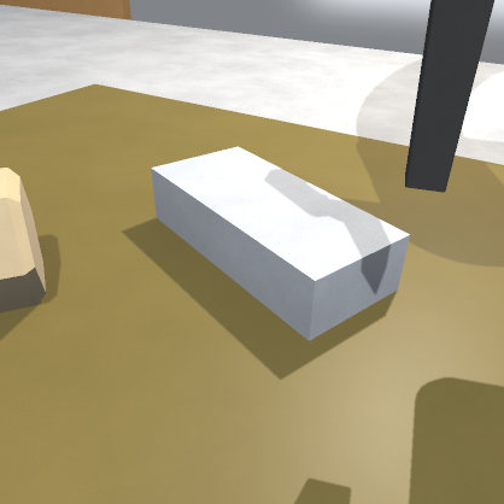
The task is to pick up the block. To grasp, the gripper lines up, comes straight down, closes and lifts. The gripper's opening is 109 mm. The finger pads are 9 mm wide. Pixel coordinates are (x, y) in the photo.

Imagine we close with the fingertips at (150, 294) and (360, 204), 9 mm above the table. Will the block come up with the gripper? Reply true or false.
true
